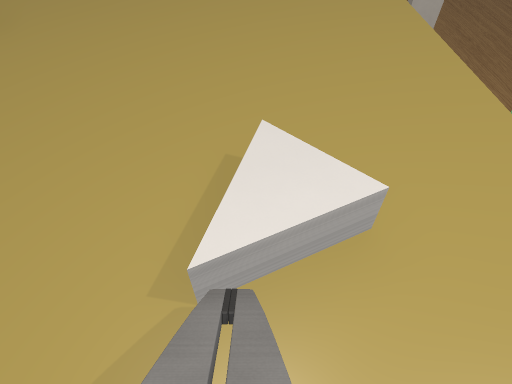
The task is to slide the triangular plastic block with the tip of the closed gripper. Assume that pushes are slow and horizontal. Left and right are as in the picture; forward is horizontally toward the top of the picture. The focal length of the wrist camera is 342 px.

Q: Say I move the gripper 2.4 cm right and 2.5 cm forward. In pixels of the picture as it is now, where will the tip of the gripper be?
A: (289, 239)

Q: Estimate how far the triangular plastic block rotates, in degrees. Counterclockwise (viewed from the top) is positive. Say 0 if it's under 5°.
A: 0
